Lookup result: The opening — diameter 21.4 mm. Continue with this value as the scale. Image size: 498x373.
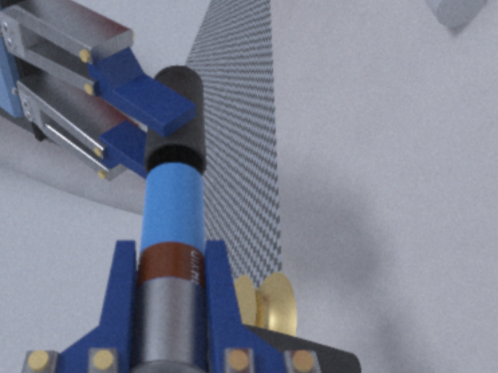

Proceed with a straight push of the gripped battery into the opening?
Yes. It's lined up and straight, so push it straight in.
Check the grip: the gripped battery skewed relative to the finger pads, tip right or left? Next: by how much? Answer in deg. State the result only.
1.8 deg right
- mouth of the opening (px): [175, 165]
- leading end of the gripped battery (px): [174, 182]
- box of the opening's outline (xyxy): [147, 144, 203, 184]
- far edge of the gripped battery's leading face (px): [174, 201]
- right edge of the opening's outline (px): [203, 166]
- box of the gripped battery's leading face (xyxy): [146, 162, 203, 201]
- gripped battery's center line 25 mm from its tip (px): [172, 237]
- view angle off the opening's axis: 44.0 deg
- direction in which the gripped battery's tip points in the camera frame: [0.04, -0.67, 0.74]
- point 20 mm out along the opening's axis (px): [173, 205]
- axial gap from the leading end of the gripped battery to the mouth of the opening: 0.91 cm
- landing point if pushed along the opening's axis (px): [175, 165]
